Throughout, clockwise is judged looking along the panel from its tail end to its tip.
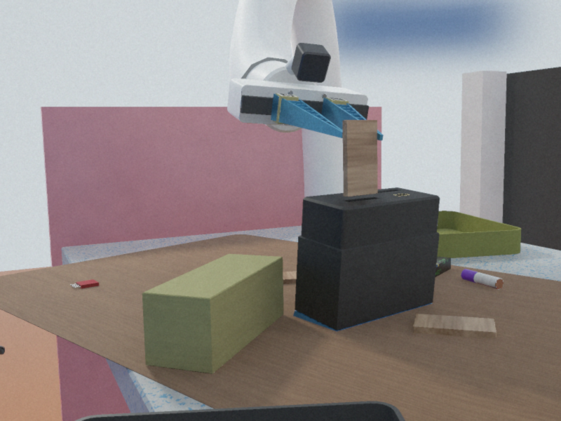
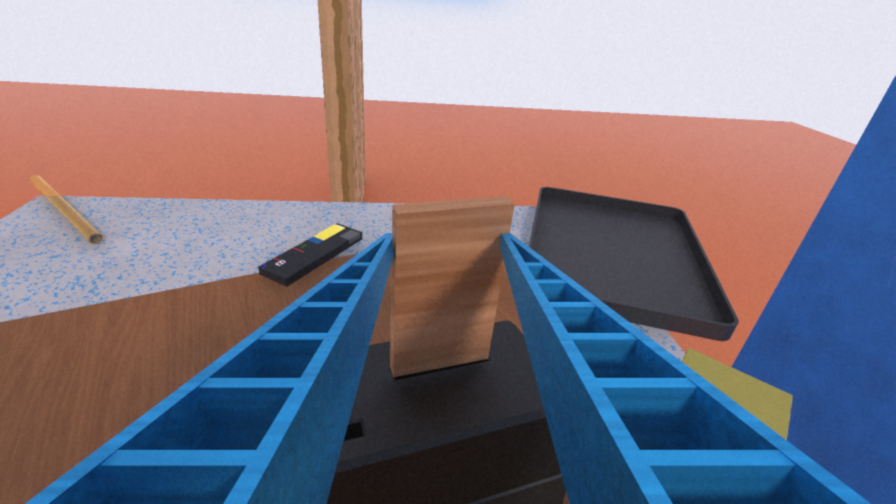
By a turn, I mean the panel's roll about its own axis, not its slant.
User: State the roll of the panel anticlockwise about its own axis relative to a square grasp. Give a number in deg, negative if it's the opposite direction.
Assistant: 19
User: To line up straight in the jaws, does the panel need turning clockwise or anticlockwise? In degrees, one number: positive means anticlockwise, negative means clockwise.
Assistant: -19
